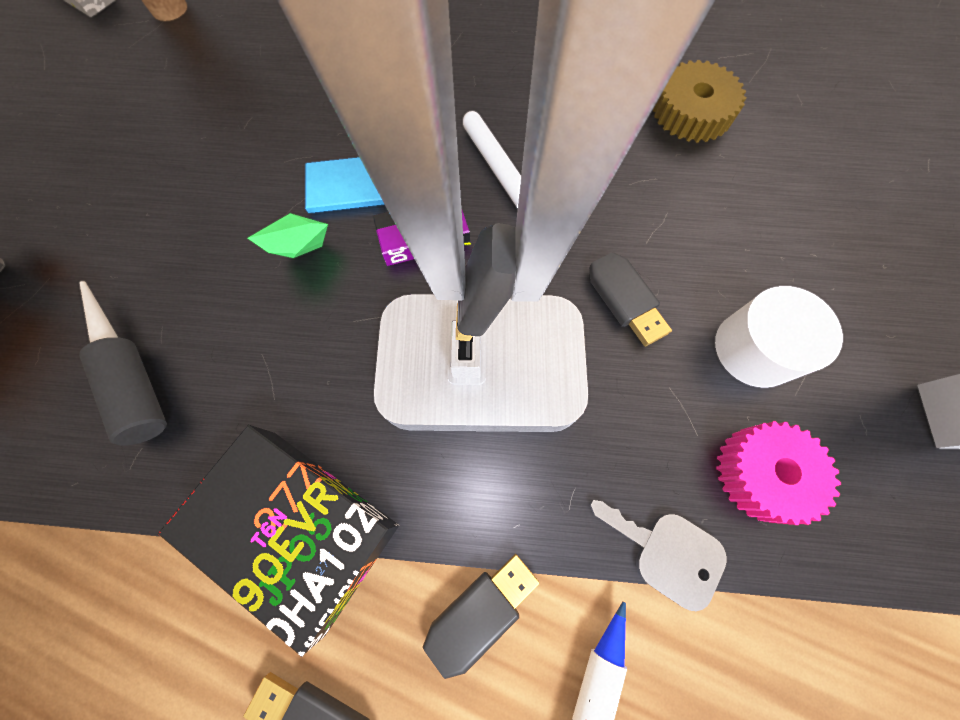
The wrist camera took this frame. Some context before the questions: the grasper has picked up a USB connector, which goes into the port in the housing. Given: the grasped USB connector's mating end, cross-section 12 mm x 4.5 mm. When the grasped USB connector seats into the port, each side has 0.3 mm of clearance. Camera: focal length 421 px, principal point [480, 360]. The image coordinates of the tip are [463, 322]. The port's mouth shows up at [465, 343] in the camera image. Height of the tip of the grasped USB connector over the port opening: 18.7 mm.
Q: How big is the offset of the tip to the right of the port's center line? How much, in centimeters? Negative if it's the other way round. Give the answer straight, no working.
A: 0.00
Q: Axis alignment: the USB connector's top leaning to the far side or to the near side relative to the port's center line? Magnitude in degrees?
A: Near side, 2 degrees
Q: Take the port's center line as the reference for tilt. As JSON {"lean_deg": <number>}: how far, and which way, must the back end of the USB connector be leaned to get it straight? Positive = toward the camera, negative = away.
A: {"lean_deg": -2}
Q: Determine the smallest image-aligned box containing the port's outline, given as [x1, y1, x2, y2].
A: [457, 326, 473, 360]
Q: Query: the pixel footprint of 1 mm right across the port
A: 2.9
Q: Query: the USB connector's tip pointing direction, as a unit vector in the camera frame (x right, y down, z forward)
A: [-0.25, 0.29, 0.92]
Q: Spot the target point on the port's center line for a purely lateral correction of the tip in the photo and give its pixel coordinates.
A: [463, 322]
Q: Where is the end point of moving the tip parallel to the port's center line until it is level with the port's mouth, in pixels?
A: [465, 343]
